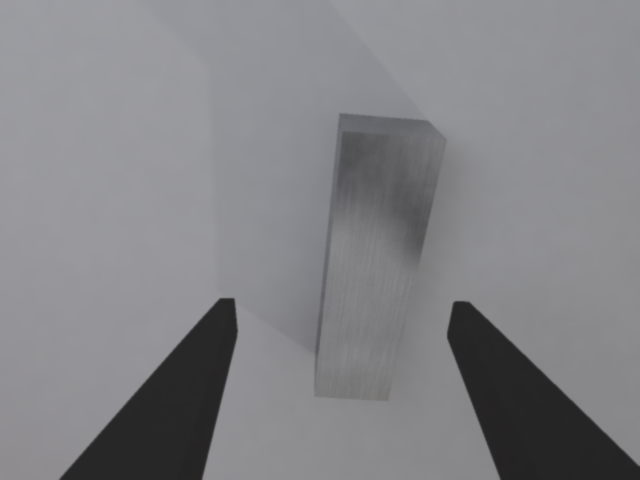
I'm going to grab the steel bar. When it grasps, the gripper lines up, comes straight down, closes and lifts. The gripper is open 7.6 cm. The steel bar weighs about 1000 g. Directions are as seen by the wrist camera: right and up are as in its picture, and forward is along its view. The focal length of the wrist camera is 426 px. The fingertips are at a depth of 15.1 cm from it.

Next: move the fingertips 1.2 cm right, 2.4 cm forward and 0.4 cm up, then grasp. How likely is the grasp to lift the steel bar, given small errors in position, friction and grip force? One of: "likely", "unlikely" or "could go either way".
could go either way

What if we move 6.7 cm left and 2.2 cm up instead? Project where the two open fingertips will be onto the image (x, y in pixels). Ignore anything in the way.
[47, 252] and [261, 255]

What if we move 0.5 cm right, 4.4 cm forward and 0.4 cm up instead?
[265, 289] and [431, 291]

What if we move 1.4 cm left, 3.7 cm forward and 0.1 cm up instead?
[220, 297] and [392, 300]

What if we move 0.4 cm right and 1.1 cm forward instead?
[251, 309] and [450, 312]

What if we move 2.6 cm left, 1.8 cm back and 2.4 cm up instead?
[142, 249] and [385, 253]

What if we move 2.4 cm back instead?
[220, 329] and [474, 332]

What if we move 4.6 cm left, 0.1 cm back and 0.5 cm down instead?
[105, 329] and [321, 332]
